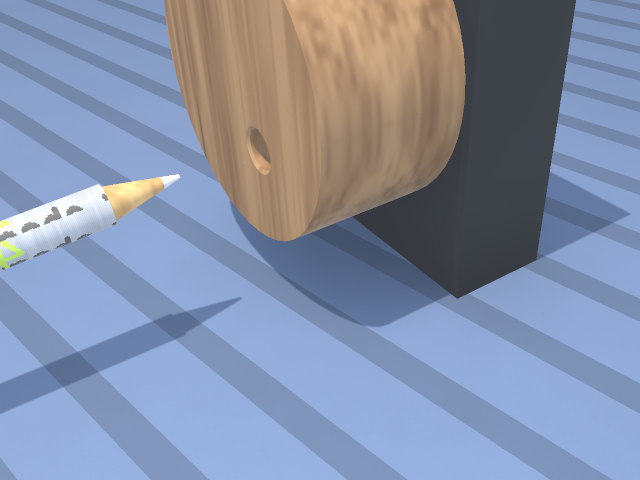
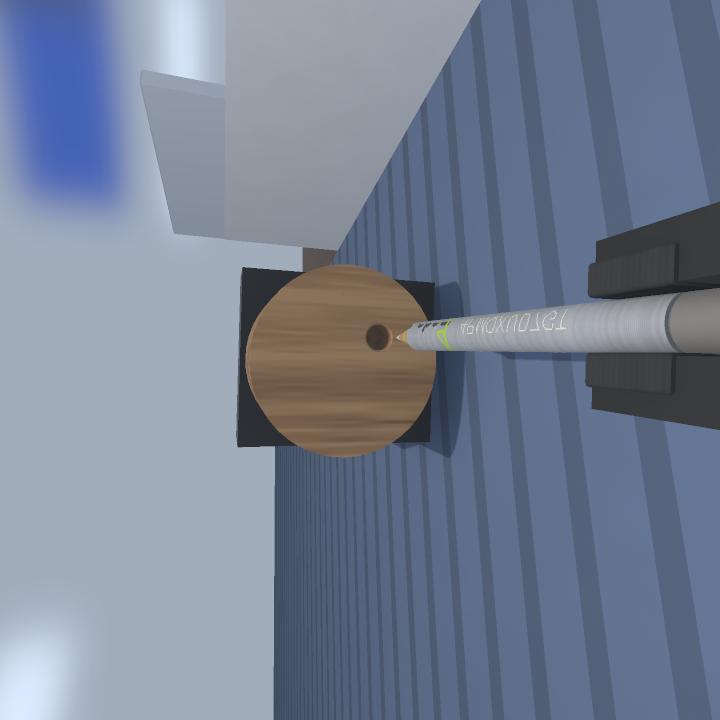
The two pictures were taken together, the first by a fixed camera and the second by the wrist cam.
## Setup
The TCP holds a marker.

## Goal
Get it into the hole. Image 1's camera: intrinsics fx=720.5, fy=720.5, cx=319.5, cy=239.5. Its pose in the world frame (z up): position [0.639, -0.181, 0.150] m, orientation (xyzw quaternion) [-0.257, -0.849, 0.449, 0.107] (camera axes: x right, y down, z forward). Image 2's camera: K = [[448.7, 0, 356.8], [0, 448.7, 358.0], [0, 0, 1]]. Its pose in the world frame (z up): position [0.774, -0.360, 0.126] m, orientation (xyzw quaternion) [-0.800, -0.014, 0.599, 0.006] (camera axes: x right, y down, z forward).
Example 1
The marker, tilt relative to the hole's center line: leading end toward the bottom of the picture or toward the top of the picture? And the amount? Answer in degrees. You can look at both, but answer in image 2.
up, 1°
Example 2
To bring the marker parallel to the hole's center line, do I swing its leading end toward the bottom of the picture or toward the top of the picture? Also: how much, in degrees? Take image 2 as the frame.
down, 1°
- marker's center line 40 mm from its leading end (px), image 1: [36, 232]
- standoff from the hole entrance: 24.4 mm
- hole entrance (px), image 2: [379, 337]
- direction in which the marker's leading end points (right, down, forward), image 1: [0.84, -0.39, 0.37]
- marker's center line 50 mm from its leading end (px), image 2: [458, 334]
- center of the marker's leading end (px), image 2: [397, 337]
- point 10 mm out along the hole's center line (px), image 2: [386, 336]
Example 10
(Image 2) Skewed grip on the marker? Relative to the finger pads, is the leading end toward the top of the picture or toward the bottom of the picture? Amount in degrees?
0°
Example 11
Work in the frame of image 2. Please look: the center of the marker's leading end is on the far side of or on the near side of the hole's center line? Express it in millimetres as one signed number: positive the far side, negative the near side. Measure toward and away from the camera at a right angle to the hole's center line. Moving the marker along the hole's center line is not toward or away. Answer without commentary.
0.3
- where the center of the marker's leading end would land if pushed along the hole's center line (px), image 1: [257, 150]
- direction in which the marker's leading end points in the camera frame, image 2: [-0.34, -0.02, 0.94]
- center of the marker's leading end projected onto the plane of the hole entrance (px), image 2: [379, 339]
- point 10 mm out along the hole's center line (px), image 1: [227, 160]
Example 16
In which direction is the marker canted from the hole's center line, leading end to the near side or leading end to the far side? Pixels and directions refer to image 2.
near side
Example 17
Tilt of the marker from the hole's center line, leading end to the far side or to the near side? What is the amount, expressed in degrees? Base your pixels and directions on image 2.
near side, 4°
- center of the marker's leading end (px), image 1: [179, 176]
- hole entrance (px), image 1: [258, 150]
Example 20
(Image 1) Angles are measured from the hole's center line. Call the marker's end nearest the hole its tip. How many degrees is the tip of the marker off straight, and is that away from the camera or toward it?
2°, toward the camera
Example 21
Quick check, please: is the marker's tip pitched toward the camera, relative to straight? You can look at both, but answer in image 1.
Yes
